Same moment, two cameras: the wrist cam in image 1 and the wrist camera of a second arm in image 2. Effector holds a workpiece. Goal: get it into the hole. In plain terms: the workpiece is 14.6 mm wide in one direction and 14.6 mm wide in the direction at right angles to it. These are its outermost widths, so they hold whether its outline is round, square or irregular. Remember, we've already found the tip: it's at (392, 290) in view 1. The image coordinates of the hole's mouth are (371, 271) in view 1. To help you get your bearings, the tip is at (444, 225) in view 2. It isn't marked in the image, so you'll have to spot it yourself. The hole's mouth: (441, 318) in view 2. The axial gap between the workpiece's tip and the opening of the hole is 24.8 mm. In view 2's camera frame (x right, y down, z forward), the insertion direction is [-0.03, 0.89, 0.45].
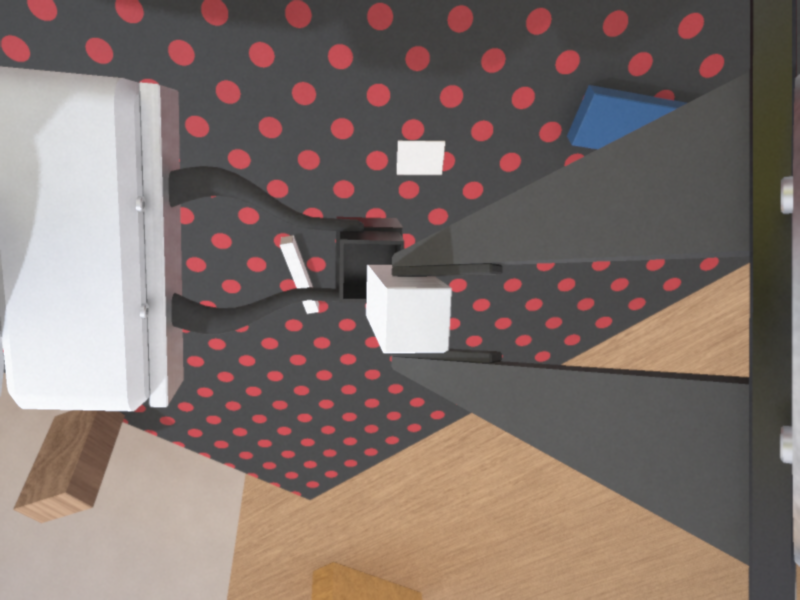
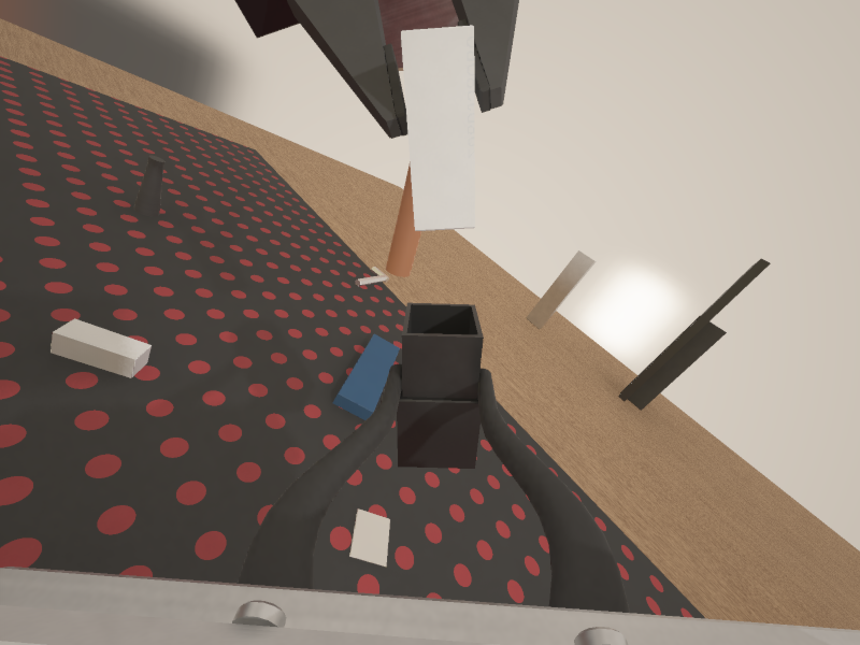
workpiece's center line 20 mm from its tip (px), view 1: (403, 303)
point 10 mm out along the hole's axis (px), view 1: (373, 279)
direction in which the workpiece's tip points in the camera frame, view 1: [-0.15, -0.19, 0.97]
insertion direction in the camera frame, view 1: [-0.10, -0.27, 0.96]
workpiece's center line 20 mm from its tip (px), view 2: (441, 140)
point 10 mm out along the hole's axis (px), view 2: (443, 285)
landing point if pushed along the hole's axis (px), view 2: (440, 311)
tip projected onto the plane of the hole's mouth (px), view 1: (386, 271)
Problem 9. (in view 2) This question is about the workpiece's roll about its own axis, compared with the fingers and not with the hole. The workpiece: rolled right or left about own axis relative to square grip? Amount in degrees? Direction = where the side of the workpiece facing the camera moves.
0°
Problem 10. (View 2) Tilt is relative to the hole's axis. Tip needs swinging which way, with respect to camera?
Away from the camera.
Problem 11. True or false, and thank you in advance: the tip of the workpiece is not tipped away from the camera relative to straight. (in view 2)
True
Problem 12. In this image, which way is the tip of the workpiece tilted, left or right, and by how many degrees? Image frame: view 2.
Right, 5 degrees
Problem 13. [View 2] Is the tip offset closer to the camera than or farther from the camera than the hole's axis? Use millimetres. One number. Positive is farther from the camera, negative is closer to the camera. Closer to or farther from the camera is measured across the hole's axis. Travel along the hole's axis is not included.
4.7
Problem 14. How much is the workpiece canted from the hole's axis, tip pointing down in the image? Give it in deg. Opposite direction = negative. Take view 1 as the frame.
5
